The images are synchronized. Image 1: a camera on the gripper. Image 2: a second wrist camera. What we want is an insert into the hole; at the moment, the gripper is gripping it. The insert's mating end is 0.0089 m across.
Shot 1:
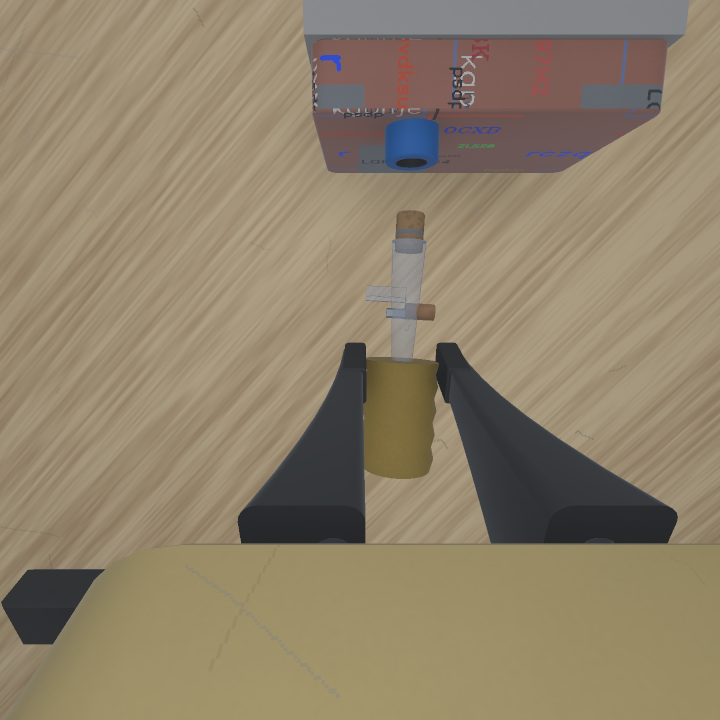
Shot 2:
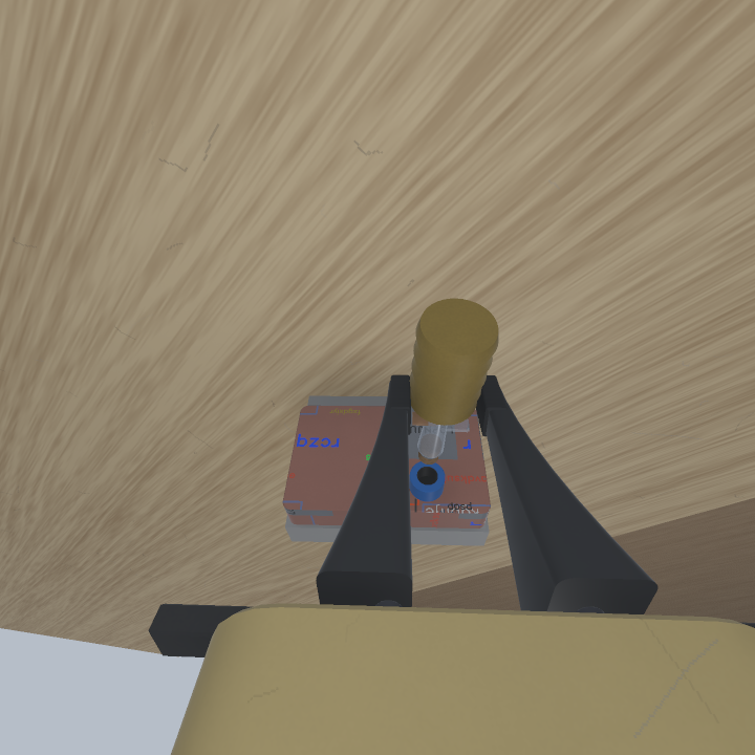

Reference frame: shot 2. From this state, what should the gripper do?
Swing the insert's tail end 4° to the left and 4° away from the viewer, pivoting on its tip. Move the insert 1.5 mm toward the viewer. Then push it straight in.
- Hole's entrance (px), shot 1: (411, 163)
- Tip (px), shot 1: (410, 213)
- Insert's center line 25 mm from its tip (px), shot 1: (406, 293)
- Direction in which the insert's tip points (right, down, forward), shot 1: [0.05, -0.99, -0.09]
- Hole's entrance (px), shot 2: (427, 475)
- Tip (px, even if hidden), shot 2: (428, 455)
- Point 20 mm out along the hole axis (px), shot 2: (429, 452)
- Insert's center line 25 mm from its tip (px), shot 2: (435, 426)
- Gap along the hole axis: 14.7 mm
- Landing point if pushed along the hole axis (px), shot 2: (426, 472)
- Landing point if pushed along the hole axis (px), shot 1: (411, 164)

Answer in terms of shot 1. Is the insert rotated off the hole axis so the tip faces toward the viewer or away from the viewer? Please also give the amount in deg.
5° away

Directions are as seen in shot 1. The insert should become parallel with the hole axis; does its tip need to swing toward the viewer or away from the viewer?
Toward

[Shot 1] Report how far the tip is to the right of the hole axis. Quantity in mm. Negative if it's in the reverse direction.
0.1
